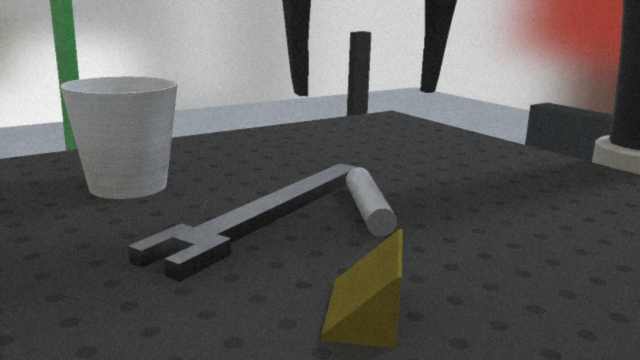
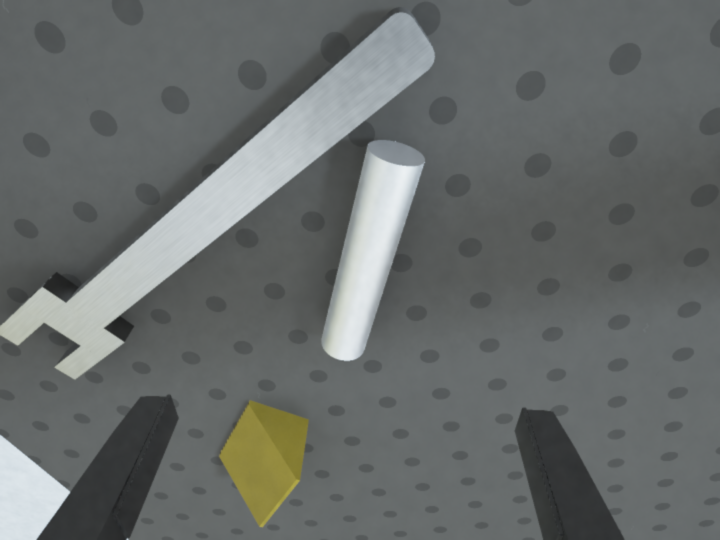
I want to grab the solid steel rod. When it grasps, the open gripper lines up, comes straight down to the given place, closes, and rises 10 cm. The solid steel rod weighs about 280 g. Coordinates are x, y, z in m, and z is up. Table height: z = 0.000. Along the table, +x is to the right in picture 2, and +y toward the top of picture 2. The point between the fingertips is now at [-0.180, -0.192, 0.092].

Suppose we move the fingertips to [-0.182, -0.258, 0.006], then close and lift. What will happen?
The fingers miss it, and close on air.
